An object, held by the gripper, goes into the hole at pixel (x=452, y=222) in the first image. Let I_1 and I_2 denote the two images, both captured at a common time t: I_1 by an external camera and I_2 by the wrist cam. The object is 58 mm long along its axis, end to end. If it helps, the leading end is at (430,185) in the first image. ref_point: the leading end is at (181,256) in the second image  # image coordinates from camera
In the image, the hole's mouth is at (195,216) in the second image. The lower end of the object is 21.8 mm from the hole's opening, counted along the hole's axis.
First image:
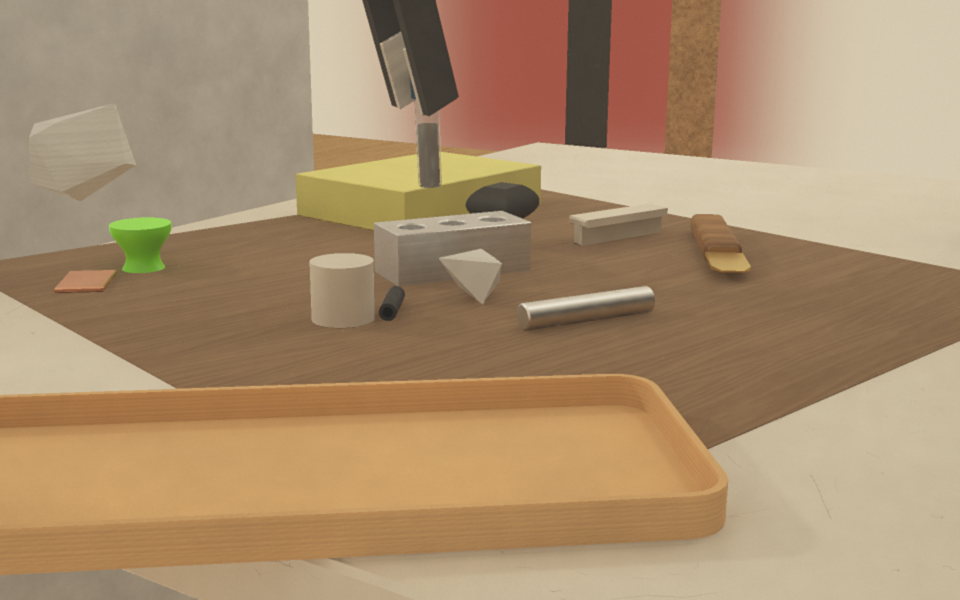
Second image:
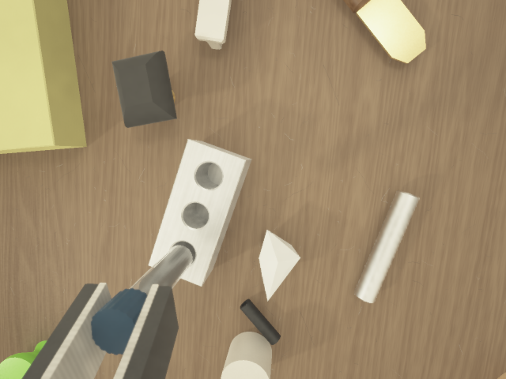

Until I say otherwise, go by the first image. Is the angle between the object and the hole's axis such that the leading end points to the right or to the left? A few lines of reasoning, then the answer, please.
Leading end at (430,185)
30 mm back along its center line: (427,128)
If it were straight, that would be at (429,128)
The difference has a component of 2.1 px to the left
At about 1.94 px/mm, that's 2.1 / 1.94 = 1.1 mm
Its rear end leans asin(1.1 / 30) = 2° that way, so its leading end points to the right
=> right

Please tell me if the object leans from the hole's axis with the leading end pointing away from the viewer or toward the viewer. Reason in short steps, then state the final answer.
If it were straight, the object would be seen about 80° from end-on
It's seen about 78° from end-on
Its rear end leans 80 - 78 = 2° toward the viewer, so its leading end points away from the viewer
=> away

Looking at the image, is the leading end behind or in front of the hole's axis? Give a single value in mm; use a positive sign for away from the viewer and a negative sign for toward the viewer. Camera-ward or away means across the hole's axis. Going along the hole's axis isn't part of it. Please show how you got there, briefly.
The first image: leading end at (430,185), hole at (452,222)
The second image: leading end at (181,256), hole at (195,216)
Let g be the gap along the axis, d the offset away from the first image's camera, and s the offset to the right in the first image
s ≈ -11.8 mm
In the first image it looks 19.2 mm out along the axis: 0.98 g + 0.21 d = 19.2
In the second image it looks 12.5 mm across the axis (down is positive): -0.98 d - 0.2 s = 12.5
Solving: g = 21.8 mm, d = -10.3 mm
=> -10.3

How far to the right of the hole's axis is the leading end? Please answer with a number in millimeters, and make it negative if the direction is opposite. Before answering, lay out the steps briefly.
Leading end at (430,185), hole at (452,222)
Gap along the axis ≈ 21.8 mm
Pushed straight in, it lands at (430,226)
Its miss has a component of 22.3 px to the left
Scale that way ≈ 1.88 px/mm
Offset = 22.3 / 1.88 = 11.9 mm
=> -11.9

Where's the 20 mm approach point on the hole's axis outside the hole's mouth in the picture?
(452,185)

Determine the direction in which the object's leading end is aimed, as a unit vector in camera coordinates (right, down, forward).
[0.03, 0.95, 0.31]

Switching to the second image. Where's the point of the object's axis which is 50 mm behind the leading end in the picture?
(127,316)

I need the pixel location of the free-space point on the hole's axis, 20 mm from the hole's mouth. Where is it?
(182,224)

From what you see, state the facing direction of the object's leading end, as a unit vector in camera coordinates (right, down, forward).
[0.11, -0.17, 0.98]

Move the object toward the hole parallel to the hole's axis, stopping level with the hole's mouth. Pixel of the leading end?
(194,243)
